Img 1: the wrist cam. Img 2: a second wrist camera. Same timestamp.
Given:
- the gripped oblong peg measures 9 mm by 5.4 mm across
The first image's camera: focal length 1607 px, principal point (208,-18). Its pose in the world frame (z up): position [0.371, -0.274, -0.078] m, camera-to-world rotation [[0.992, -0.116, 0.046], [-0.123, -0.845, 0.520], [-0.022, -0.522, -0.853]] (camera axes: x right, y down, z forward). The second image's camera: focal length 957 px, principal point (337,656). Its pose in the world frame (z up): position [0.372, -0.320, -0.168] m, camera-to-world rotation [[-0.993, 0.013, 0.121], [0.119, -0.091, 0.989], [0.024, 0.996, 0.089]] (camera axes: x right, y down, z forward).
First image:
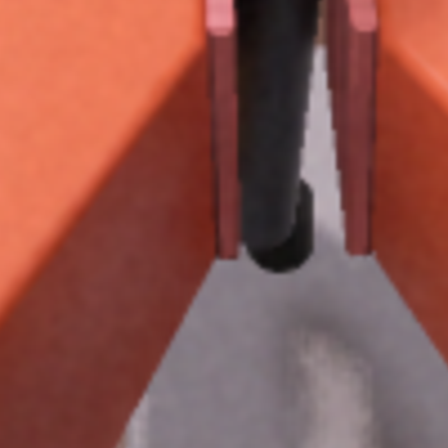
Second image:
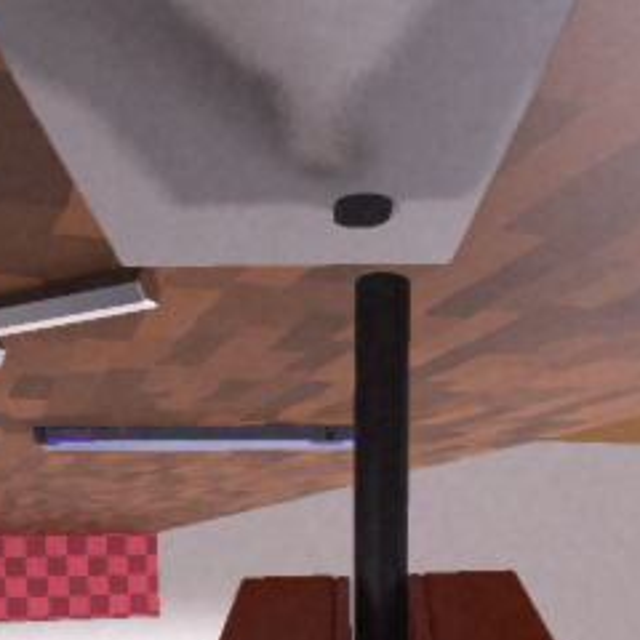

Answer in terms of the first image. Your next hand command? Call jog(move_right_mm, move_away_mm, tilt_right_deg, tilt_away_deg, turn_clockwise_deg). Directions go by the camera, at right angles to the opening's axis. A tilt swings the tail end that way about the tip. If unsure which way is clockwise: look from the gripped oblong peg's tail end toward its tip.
jog(1.6, 1.3, -1, -1, 3)
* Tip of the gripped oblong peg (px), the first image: (260,198)
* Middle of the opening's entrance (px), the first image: (279,220)
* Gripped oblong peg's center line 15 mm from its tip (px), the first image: (266,111)
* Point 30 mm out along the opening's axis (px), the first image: (286,46)
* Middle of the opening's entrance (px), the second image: (362,211)
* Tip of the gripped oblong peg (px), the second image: (381,285)
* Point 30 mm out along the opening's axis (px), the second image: (368,516)
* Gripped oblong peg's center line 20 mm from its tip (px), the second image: (380,489)
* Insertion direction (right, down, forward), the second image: [-0.02, -1.00, -0.09]
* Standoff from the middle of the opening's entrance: 7.5 mm
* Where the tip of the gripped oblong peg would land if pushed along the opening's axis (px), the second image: (380,206)
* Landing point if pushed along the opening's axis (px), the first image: (259,234)

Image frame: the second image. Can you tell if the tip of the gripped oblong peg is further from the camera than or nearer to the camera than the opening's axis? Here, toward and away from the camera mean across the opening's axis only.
Nearer
